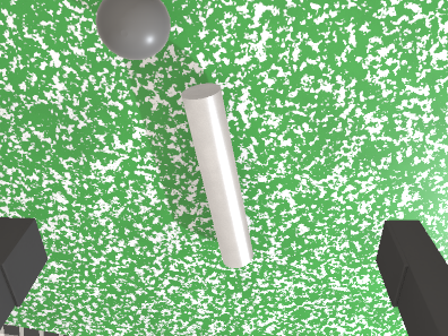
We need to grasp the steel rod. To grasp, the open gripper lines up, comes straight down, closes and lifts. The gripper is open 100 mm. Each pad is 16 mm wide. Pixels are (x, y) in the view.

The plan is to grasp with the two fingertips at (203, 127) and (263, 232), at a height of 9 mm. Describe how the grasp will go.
A finger hits the steel rod on the way in.
